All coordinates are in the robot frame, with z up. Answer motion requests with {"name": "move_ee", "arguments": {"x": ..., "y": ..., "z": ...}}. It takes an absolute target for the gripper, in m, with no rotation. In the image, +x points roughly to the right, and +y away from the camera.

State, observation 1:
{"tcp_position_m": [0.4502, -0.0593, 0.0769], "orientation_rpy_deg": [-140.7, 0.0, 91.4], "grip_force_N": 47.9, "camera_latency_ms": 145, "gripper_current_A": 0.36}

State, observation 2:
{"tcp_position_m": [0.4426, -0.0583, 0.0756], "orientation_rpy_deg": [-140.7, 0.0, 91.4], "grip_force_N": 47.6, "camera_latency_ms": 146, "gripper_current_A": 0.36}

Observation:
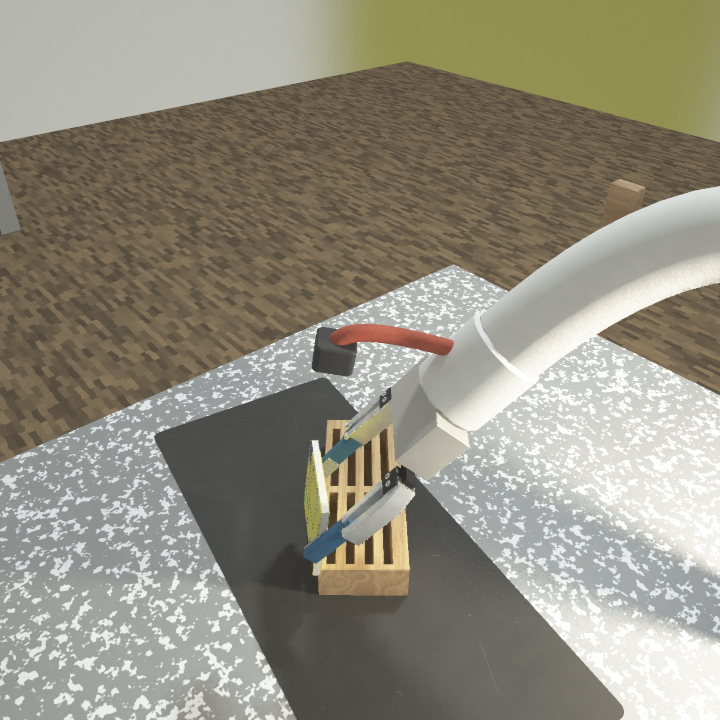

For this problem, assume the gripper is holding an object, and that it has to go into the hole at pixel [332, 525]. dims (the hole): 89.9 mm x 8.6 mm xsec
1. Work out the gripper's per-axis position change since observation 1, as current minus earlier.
[-0.0076, 0.0010, -0.0013]

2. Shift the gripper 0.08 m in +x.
{"name": "move_ee", "arguments": {"x": 0.5226, "y": -0.0583, "z": 0.0756}}
